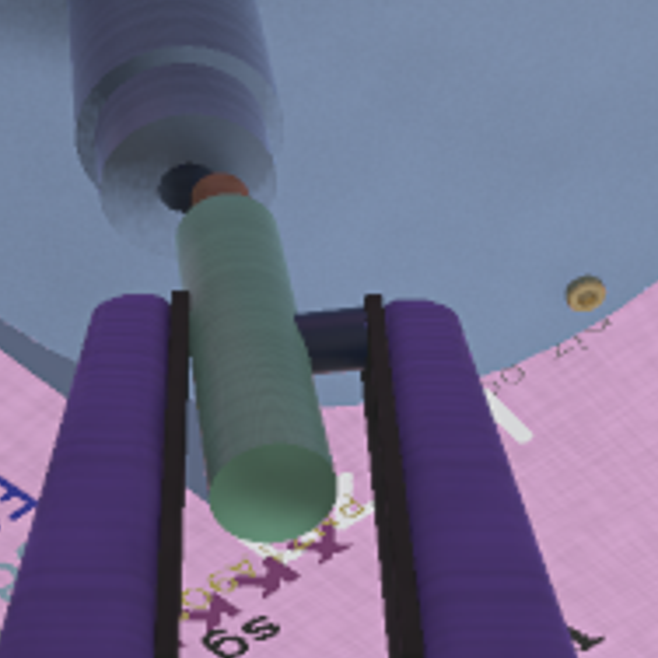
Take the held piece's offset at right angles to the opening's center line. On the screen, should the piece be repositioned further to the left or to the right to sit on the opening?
It should be repositioned further to the left.

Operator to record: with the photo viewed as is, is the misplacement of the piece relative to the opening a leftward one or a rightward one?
Rightward

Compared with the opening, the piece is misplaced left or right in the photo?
Right

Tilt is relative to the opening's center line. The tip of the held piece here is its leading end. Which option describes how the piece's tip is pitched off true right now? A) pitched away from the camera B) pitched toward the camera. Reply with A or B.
A

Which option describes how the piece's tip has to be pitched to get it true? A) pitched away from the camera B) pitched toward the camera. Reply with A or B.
B
